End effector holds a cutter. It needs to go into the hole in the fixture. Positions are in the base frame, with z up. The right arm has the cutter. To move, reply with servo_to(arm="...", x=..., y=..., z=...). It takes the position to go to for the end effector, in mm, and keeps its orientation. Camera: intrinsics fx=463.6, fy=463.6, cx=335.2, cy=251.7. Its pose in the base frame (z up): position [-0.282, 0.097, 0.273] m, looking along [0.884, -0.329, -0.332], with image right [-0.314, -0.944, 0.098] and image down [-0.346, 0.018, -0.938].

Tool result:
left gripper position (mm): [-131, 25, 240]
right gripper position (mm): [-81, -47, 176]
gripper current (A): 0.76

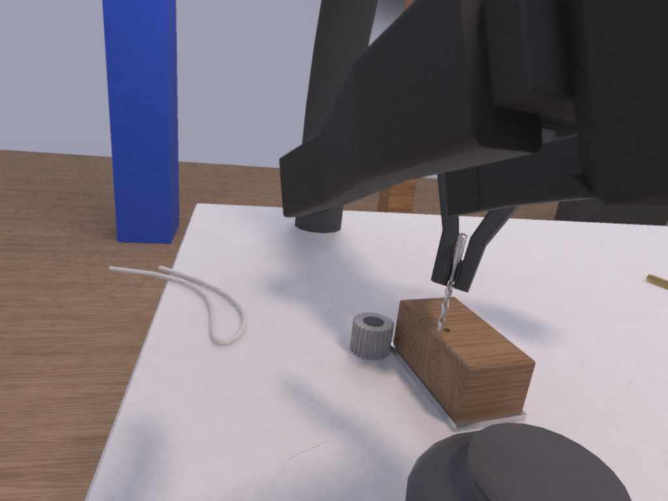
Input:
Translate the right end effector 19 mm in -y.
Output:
servo_to(arm="right", x=-81, y=-66, z=176)
